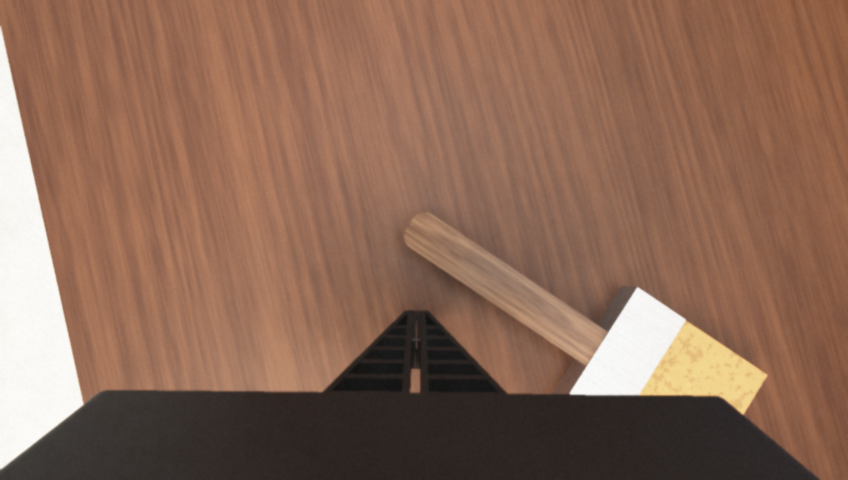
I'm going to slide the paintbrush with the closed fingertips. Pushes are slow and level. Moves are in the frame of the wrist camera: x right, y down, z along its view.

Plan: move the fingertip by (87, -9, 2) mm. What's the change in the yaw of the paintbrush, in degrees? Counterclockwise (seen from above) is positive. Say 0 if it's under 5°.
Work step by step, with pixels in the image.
The push goes from (416, 323) to (605, 303).
In the image, it goes mostly right.
The center of mass is at (603, 354).
The push's line passes above the center of mass.
Pushing right, above the center of mass, turns it clockwise.
Answer: -31

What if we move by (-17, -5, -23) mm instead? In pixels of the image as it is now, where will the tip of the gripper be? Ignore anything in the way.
(372, 322)

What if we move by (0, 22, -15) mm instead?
(415, 384)

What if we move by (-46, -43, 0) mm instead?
(315, 229)

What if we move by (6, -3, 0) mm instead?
(428, 317)
